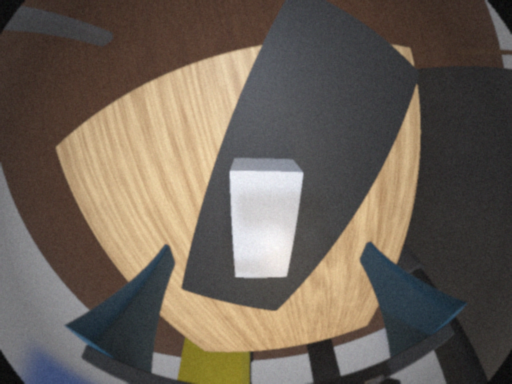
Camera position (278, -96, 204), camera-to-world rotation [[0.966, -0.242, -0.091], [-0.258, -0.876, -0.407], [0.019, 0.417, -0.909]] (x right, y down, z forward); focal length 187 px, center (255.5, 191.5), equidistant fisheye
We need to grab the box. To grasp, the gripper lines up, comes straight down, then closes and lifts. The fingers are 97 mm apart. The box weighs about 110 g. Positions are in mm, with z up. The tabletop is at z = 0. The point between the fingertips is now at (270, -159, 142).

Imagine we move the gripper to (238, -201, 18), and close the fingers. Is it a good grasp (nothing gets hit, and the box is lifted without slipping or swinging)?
No.
